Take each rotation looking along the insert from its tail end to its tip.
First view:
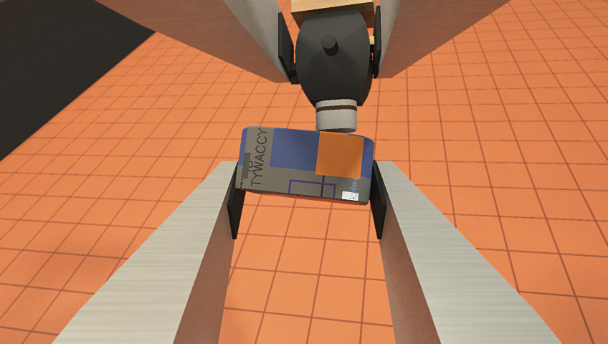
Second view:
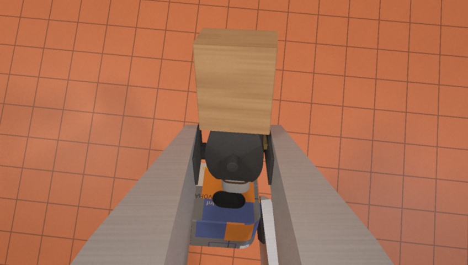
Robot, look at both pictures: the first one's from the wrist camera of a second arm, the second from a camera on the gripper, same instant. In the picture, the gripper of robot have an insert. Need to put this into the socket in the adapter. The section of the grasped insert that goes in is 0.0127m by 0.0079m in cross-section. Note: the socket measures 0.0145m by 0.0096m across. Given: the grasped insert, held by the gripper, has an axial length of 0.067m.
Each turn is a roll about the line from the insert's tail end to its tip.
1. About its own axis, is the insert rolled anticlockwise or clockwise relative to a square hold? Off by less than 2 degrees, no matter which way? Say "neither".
clockwise
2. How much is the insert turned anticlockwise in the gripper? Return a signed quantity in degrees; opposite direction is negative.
-6.4
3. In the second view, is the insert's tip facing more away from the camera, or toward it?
away
